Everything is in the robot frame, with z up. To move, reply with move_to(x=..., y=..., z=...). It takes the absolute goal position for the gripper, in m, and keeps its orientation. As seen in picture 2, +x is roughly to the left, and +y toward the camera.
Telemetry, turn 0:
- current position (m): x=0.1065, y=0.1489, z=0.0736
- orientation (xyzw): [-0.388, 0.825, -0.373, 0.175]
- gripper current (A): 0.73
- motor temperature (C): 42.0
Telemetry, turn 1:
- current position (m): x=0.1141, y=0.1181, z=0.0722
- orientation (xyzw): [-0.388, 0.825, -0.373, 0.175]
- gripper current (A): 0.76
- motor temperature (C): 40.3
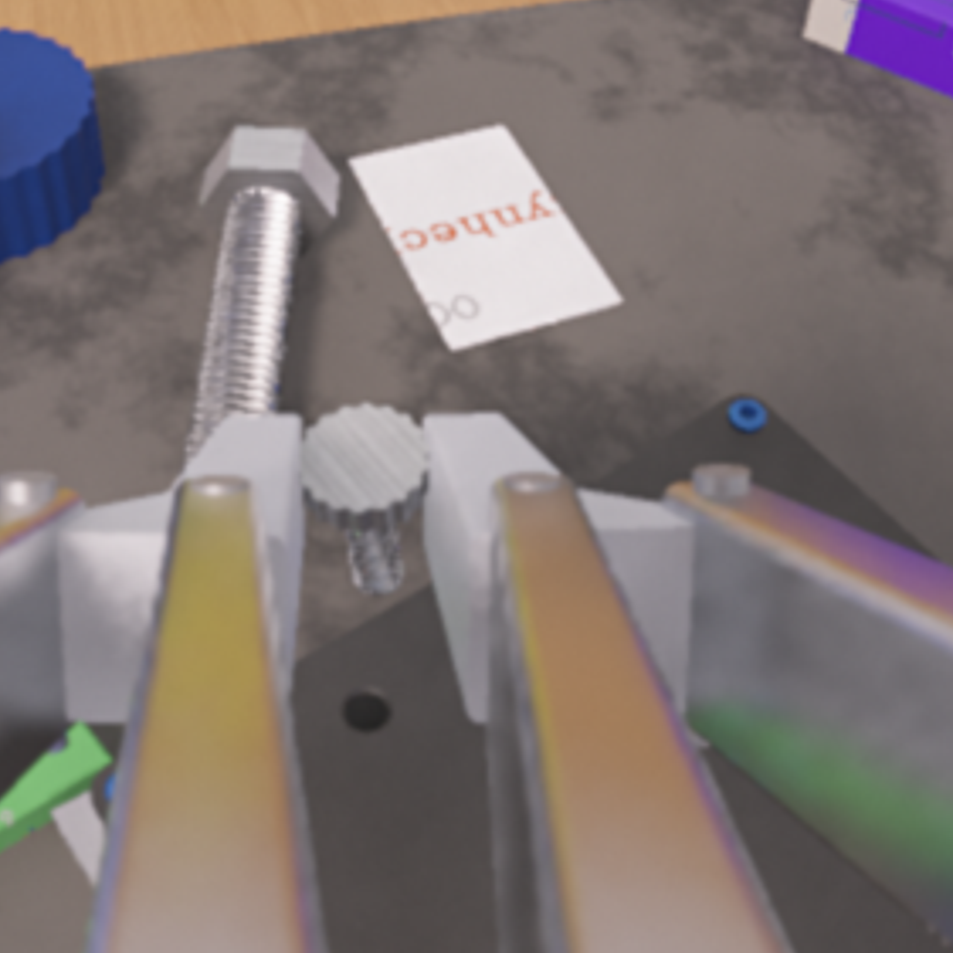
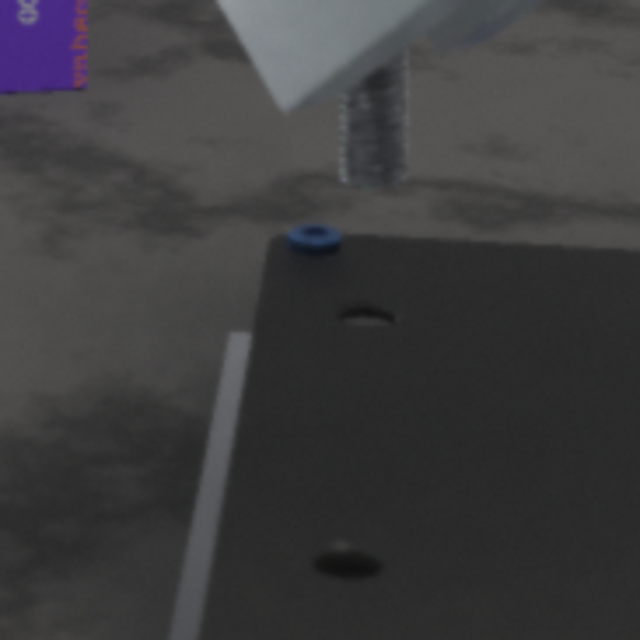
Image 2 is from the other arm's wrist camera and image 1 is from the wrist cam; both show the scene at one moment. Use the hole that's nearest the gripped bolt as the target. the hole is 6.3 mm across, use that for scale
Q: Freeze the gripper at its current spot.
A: move_to(x=0.1141, y=0.1181, z=0.0722)
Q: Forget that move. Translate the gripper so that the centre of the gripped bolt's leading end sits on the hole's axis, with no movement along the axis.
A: move_to(x=0.1146, y=0.1187, z=0.0722)
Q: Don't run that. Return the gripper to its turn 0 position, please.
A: move_to(x=0.1065, y=0.1489, z=0.0736)
